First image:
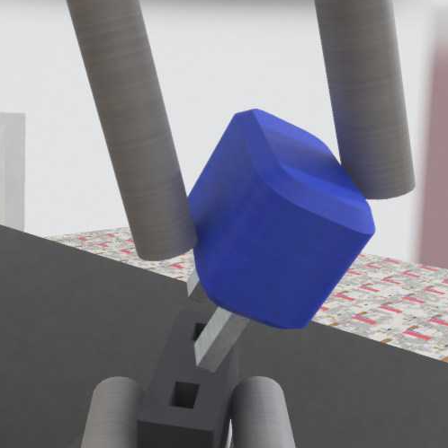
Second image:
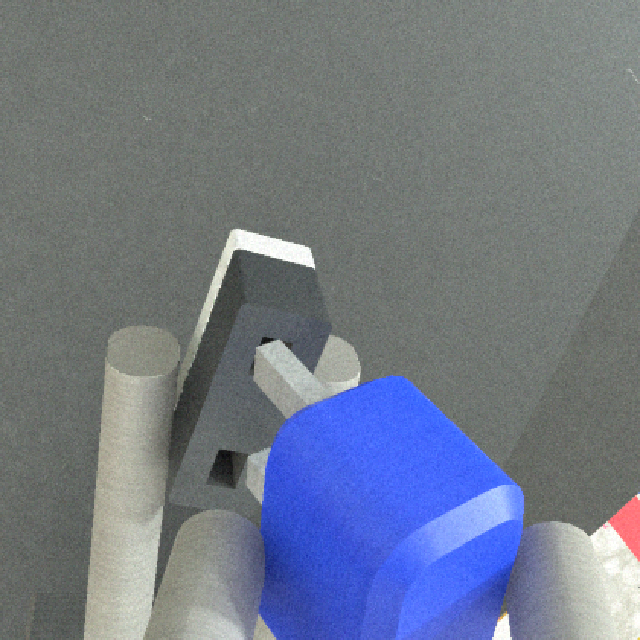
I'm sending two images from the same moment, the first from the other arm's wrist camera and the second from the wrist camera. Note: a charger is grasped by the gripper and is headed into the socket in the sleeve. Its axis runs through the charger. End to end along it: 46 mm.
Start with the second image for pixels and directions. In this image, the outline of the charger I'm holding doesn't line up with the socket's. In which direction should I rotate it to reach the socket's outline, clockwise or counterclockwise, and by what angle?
Clockwise, 18°.

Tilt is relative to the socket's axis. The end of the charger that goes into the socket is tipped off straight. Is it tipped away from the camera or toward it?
toward

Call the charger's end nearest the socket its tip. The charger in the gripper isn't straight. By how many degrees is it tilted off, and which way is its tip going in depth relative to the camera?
12°, tip toward the camera

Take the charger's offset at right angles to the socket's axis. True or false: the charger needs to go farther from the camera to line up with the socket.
True

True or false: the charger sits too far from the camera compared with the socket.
False

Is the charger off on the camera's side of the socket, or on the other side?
the camera's side

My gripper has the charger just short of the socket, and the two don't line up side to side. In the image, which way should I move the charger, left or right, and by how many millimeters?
Left, 1.9 mm

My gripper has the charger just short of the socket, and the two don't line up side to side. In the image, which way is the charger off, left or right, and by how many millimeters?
Right, 1.9 mm

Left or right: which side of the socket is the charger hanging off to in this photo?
right

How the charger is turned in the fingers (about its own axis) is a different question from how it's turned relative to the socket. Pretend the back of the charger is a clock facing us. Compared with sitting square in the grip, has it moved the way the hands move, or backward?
It has moved the way the hands move, 7°.

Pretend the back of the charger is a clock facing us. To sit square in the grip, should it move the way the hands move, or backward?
It should move backward, 7°.

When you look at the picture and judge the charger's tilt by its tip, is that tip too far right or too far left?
The tip is too far left.
